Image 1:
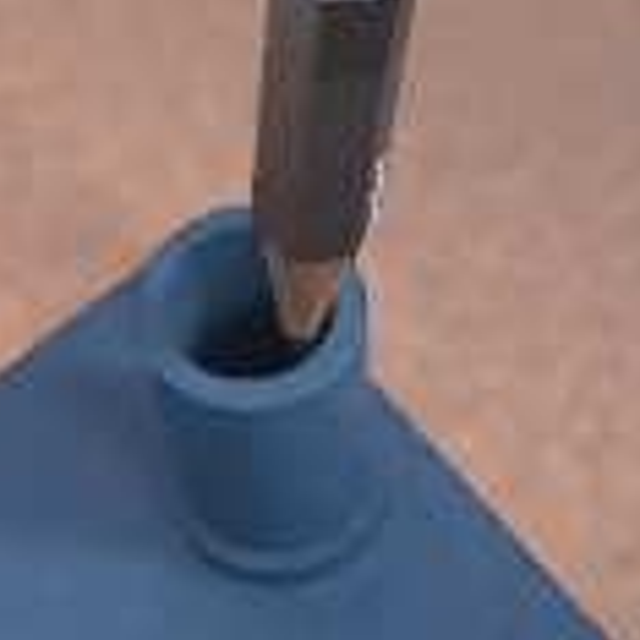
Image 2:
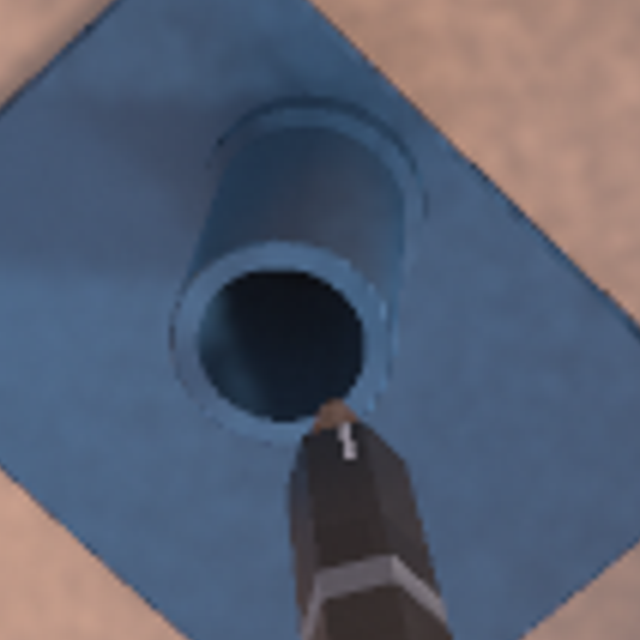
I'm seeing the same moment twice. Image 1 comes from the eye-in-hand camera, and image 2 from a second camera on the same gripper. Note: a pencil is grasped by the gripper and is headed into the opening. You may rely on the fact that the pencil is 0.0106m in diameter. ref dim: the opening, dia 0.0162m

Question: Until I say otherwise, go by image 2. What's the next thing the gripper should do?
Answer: Swing the pencil's tail end 5 deg to the left and 7 deg away from the viewer, pivoting on its leading end. Move the pencil 6 mm to the left and 5 mm toward the viewer. Then push it straight in.
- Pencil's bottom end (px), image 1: x=296, y=357
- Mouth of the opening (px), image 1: x=249, y=301
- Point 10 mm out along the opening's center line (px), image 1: x=241, y=250
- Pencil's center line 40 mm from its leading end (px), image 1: x=331, y=81
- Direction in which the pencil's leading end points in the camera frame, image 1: [-0.12, 0.36, 0.93]
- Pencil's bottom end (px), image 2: x=332, y=399
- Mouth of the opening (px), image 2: x=281, y=345
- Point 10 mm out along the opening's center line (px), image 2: x=272, y=386
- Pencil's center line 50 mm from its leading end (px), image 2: x=366, y=592
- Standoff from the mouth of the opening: 0 mm
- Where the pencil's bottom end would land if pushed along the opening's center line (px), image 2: x=332, y=398
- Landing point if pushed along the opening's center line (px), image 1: x=296, y=358
